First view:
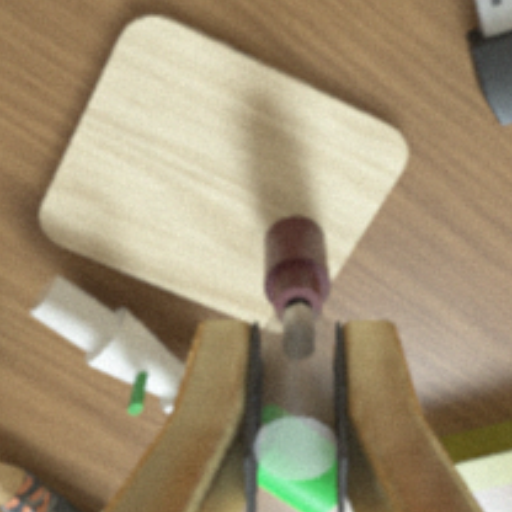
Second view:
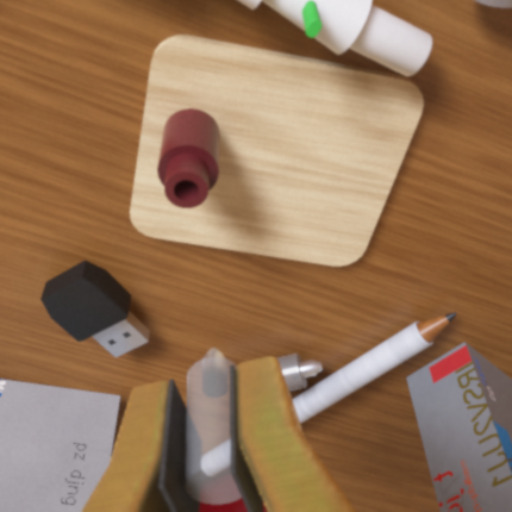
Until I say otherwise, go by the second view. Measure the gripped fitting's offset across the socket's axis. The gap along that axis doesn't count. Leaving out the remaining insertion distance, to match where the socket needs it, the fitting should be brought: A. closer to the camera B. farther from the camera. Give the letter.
A
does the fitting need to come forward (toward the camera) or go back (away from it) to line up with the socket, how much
forward, 17.6 mm
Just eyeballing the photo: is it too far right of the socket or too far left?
It's too far right.
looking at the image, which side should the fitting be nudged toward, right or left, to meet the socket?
left
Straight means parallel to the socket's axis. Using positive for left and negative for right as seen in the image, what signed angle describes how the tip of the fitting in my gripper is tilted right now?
2°
